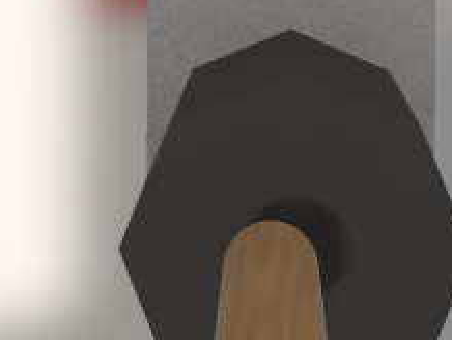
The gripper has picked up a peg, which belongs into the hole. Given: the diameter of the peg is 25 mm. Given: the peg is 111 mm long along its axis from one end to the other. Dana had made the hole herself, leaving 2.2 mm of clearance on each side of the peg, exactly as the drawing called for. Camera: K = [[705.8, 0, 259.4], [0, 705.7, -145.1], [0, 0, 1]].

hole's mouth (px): (296,254)
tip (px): (270,268)
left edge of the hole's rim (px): (245,255)
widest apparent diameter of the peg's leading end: 96 px
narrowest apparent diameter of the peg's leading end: 94 px
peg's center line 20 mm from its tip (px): (270,316)
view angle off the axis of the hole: 29°
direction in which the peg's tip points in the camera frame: [0.02, 0.01, 1.00]
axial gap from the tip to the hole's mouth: 16.5 mm
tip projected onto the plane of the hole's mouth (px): (270,235)
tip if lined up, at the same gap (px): (298,288)
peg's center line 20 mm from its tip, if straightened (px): (270,316)
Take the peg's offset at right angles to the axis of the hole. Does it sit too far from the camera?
No.
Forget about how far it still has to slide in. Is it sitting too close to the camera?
Yes
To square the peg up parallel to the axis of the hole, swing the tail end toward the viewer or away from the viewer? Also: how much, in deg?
0°
